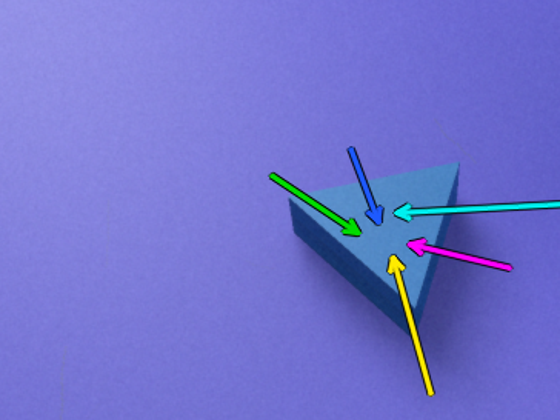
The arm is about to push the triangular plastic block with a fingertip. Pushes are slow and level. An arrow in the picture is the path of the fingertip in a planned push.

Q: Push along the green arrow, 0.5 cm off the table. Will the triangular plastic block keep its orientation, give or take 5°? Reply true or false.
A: false
